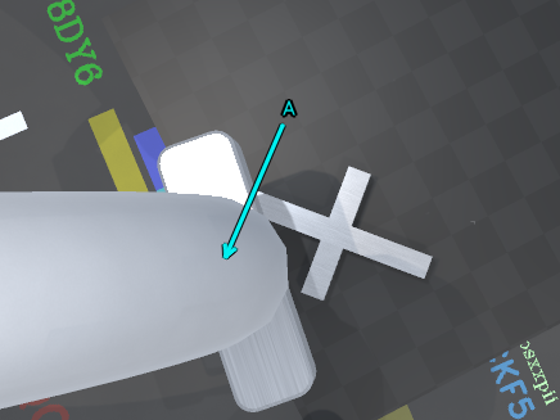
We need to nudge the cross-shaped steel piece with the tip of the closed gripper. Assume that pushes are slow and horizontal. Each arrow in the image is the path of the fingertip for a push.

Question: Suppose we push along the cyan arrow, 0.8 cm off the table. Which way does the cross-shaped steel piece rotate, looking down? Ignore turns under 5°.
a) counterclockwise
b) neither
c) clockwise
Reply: a
